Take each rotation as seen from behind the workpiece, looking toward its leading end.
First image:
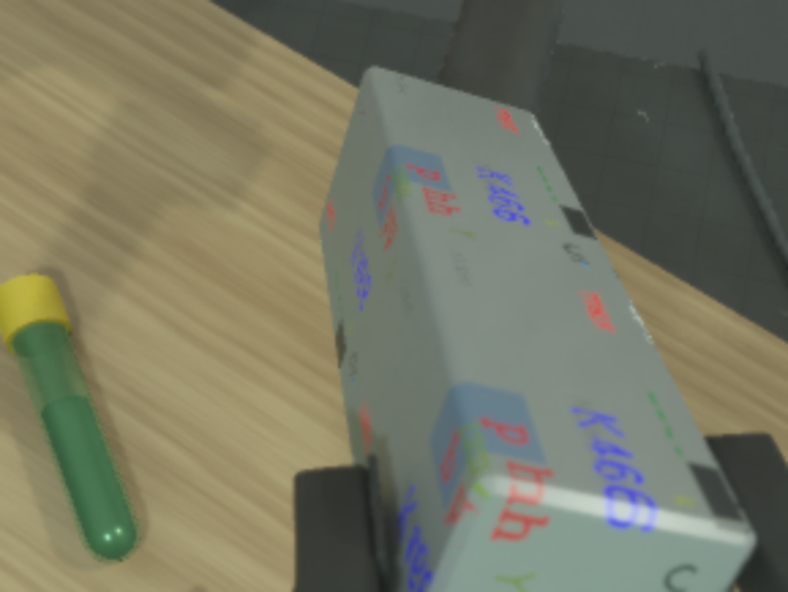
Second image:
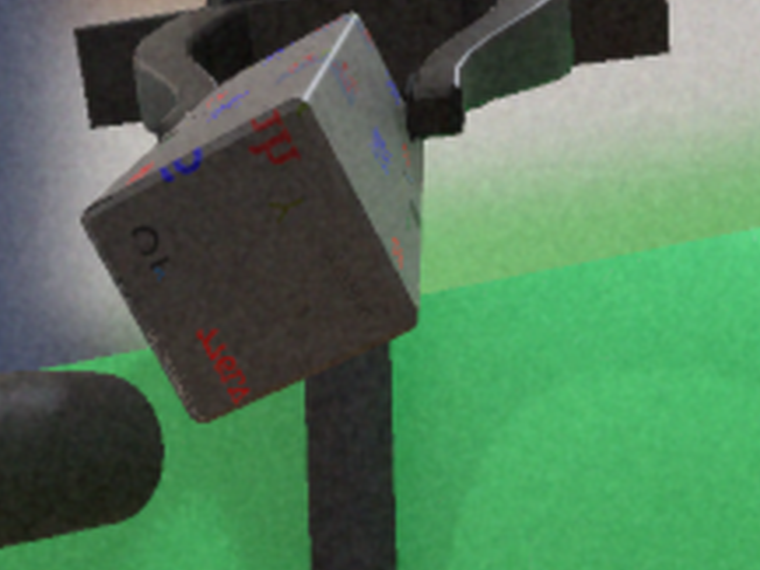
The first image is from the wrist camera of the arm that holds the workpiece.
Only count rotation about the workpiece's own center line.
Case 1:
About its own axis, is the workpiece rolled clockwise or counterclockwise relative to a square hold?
Clockwise
